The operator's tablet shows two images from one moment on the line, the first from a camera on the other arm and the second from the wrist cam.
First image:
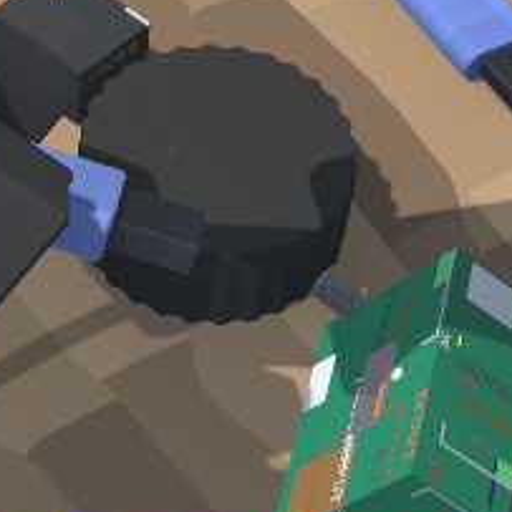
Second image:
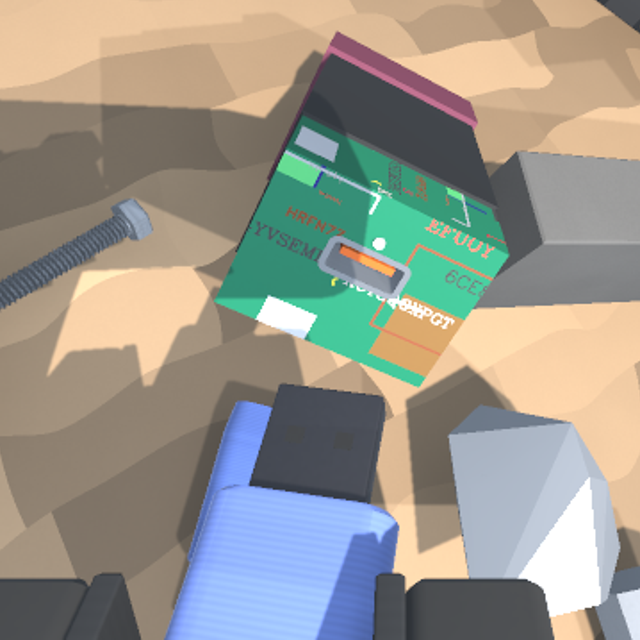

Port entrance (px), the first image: (374, 388)
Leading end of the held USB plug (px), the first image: (198, 243)
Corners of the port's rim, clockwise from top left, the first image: (371, 359), (393, 346), (377, 418), (354, 430)
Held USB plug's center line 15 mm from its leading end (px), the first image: (92, 210)
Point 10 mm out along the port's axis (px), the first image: (320, 352)
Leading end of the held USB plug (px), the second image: (333, 398)
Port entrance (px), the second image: (364, 268)
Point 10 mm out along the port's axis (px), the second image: (361, 302)
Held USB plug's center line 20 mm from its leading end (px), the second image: (285, 596)
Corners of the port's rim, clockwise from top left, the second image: (336, 240), (405, 272), (391, 295), (323, 264)
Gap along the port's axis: 33.7 mm
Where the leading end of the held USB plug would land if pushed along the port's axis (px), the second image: (353, 254)
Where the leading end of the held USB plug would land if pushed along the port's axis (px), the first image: (384, 369)
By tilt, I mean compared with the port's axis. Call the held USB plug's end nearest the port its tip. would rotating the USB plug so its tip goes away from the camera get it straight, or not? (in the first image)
yes
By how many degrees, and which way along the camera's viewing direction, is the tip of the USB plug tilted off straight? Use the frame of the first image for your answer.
16° toward the camera
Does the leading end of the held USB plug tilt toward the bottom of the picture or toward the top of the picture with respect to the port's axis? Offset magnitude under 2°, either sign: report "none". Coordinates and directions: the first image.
Up
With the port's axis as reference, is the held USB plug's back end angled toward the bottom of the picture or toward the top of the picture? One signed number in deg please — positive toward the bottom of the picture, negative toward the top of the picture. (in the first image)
16
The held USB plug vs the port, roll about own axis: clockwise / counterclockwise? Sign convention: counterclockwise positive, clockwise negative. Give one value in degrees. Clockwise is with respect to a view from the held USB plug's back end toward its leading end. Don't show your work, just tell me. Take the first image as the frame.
28
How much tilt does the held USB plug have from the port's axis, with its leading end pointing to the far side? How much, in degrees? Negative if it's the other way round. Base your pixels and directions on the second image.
-22
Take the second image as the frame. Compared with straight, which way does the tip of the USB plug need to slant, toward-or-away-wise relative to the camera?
Away from the camera
